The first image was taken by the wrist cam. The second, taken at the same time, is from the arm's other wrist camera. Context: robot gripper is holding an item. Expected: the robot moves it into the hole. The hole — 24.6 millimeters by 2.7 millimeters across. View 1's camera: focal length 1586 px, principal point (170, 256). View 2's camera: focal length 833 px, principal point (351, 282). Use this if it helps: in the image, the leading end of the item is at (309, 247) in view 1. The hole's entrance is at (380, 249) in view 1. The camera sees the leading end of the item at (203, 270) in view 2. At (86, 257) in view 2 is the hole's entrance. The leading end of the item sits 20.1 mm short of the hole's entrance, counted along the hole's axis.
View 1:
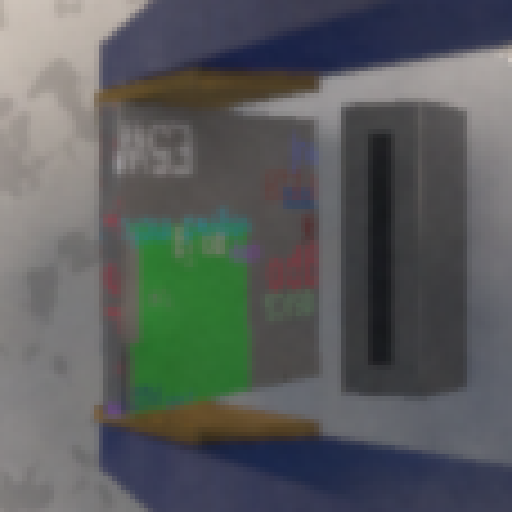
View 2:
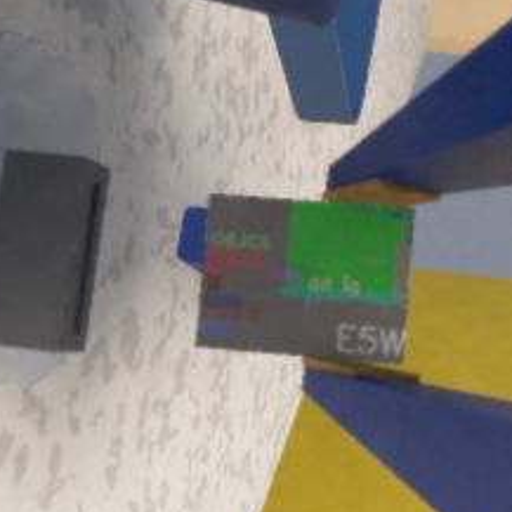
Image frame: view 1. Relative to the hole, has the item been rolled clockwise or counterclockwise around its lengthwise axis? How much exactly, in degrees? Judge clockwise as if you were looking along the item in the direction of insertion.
0°
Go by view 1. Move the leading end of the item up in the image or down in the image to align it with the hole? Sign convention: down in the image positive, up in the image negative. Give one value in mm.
0.1
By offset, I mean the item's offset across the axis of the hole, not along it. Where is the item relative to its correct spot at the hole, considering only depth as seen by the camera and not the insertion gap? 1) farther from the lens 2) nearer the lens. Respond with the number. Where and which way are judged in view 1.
2
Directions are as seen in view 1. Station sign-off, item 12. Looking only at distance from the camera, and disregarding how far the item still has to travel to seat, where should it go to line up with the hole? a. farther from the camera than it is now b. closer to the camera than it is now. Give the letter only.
a
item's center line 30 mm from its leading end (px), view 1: (125, 259)
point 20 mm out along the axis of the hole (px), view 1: (296, 248)
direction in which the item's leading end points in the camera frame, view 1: [0.55, -0.03, 0.84]
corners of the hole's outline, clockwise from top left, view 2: (93, 180), (100, 183), (79, 333), (72, 333)
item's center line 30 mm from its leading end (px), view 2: (395, 285)
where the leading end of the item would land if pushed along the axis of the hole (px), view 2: (82, 256)
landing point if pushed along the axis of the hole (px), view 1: (392, 248)
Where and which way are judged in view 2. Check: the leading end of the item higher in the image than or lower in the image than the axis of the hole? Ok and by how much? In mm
0.0 mm
